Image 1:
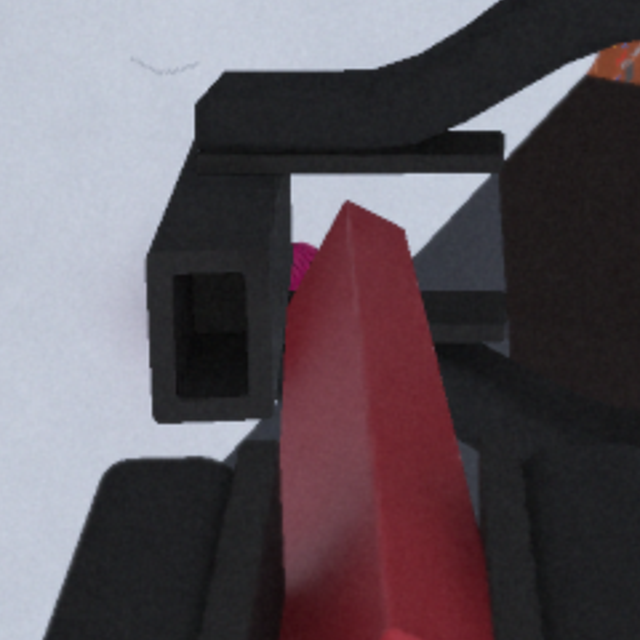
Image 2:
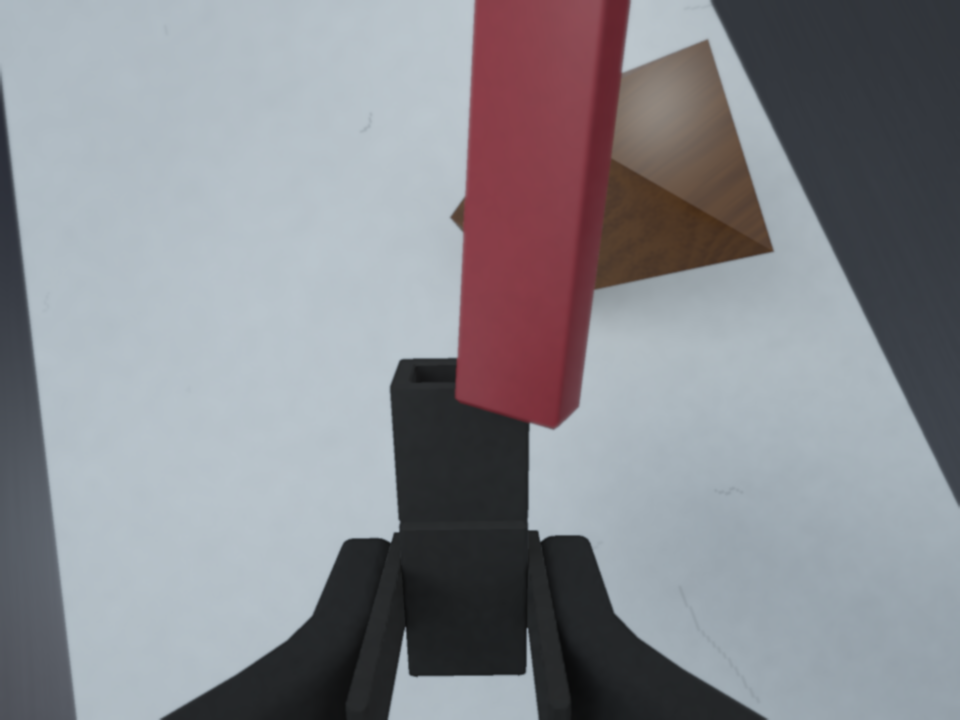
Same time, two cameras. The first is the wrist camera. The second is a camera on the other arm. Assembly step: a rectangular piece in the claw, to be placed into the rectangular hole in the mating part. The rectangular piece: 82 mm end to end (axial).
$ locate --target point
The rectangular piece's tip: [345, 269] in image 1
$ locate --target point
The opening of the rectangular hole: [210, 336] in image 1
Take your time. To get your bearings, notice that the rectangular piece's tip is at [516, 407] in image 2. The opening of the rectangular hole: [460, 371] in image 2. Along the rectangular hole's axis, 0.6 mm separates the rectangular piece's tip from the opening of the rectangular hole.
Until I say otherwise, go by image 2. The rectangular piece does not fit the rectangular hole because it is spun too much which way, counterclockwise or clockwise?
clockwise
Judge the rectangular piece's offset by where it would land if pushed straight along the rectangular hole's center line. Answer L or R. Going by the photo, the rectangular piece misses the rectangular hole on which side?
R
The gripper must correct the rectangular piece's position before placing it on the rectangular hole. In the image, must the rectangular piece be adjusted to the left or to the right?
To the left
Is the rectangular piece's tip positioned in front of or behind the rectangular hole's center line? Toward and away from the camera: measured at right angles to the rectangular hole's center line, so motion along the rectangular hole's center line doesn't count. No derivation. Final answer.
in front
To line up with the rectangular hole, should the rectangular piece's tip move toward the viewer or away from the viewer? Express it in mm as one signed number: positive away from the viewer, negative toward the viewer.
12.4
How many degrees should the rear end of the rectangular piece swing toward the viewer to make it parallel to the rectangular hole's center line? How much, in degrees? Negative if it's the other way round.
-2
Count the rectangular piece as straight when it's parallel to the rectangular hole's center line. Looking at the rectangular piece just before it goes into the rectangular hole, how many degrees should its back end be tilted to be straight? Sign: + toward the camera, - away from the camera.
-2°
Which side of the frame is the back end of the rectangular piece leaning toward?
Right
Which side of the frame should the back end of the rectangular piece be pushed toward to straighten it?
Left
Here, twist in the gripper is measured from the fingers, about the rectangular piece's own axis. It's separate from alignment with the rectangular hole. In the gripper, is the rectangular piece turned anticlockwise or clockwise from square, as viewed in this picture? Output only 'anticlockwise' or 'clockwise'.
clockwise
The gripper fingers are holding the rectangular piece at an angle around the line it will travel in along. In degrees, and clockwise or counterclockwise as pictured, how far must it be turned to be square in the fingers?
29 degrees, counterclockwise
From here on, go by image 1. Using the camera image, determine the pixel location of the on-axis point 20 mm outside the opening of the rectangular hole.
[186, 431]
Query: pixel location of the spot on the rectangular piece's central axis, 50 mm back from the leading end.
[364, 483]
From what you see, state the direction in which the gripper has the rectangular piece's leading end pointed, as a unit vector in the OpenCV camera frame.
[-0.10, -0.08, 0.99]
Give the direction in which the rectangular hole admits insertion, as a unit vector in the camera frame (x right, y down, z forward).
[-0.07, -0.15, 0.99]
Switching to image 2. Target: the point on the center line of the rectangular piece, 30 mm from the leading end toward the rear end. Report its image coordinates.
[544, 90]
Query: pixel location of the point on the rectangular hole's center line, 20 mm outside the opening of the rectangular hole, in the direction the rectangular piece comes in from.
[456, 204]
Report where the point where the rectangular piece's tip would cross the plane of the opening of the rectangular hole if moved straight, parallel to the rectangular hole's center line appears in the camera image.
[516, 412]
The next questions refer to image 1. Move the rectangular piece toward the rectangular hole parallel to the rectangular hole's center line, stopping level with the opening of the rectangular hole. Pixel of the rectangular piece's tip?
[345, 266]
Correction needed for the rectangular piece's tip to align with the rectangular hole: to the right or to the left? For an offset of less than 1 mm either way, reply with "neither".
left
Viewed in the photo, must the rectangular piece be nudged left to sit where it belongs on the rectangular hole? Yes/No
Yes
